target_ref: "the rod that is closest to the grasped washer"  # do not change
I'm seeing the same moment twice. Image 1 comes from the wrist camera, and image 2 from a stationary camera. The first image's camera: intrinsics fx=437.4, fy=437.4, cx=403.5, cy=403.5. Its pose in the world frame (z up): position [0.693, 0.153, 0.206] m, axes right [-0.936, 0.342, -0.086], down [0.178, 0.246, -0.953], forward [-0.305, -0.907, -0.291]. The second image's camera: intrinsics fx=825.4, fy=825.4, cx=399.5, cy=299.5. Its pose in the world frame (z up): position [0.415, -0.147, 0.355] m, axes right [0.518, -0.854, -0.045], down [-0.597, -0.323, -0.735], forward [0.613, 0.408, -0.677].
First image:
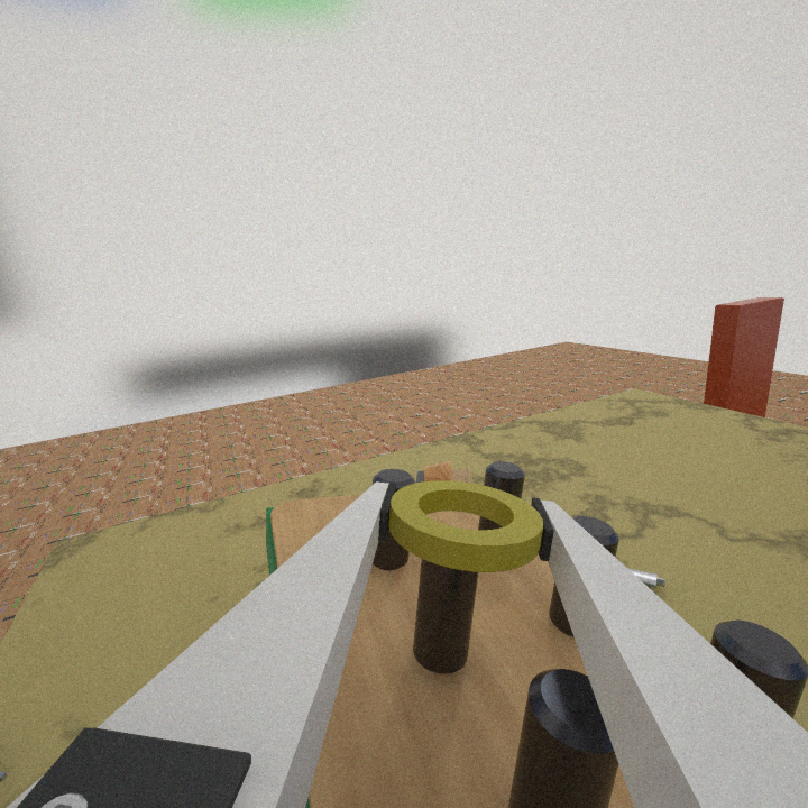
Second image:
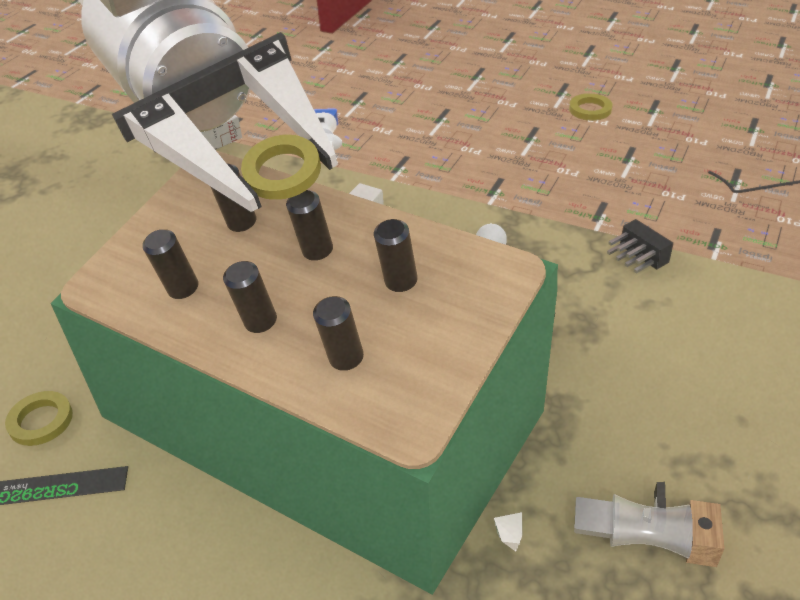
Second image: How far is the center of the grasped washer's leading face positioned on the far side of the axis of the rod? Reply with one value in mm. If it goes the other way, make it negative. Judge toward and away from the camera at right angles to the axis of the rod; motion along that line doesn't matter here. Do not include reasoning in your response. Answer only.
9.9

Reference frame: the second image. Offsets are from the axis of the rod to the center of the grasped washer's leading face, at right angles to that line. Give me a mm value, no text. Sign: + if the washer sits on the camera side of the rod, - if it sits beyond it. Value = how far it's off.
-9.9

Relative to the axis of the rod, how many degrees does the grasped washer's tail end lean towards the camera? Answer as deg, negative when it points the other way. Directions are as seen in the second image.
3

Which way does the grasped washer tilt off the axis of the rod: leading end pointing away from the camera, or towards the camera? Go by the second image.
away

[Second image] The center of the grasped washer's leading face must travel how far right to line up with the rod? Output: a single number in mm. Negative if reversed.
4.5

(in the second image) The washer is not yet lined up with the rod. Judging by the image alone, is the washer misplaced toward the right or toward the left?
Toward the left
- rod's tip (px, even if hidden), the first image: [452, 545]
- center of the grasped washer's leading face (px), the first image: [462, 531]
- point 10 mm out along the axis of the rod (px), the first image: [456, 511]
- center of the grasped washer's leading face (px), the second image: [282, 171]
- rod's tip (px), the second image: [301, 198]
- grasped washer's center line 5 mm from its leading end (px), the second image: [280, 163]
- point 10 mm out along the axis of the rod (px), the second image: [296, 183]
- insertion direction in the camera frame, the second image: [0.13, 0.62, 0.77]
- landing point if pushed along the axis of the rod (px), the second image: [288, 188]
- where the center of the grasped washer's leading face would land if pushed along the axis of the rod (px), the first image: [458, 569]

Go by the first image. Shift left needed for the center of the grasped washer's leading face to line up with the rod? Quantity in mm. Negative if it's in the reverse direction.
2.2

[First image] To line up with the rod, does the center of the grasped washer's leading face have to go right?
no
